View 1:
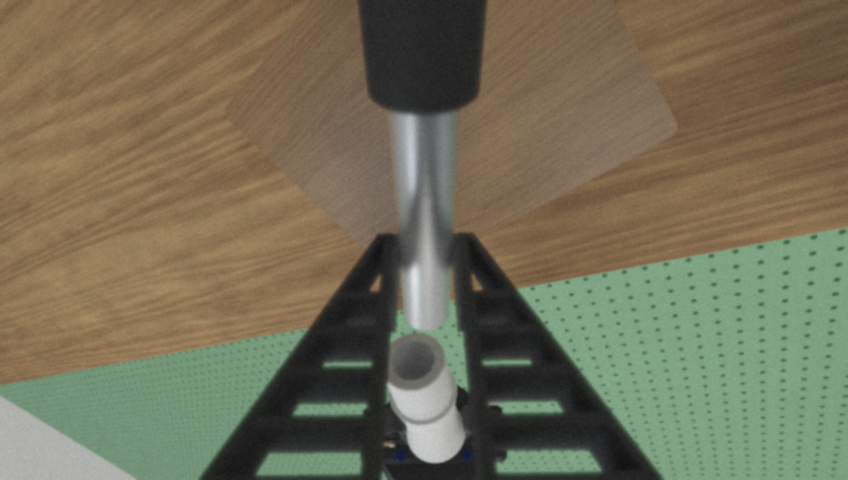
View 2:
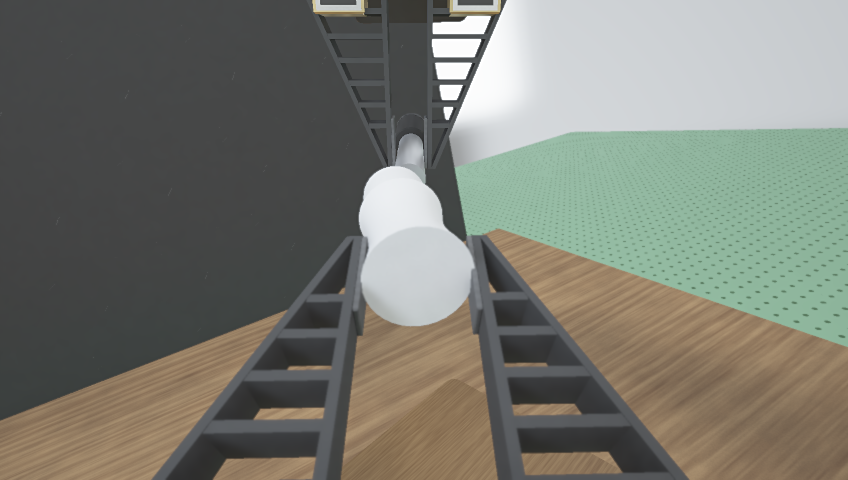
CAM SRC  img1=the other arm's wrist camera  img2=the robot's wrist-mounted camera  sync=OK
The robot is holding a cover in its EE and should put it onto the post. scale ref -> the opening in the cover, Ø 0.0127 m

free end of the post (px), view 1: [426, 311]
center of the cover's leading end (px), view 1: [413, 359]
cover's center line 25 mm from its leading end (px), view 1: [425, 399]
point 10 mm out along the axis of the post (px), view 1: [426, 333]
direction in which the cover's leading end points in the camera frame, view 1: [-0.15, -0.73, -0.67]
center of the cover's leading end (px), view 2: [394, 196]
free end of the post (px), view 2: [409, 179]
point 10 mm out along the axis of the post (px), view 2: [408, 188]
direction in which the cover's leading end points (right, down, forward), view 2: [-0.16, -0.41, 0.90]
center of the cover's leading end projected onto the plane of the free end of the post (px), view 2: [397, 176]
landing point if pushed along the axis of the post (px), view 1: [410, 315]

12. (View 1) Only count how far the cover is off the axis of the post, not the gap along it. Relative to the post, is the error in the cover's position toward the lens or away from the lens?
Toward the lens

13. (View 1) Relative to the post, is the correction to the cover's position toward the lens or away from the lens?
Away from the lens

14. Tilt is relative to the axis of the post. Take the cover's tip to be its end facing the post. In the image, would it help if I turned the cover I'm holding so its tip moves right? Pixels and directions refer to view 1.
Yes

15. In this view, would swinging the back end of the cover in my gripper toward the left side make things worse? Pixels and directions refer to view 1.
No
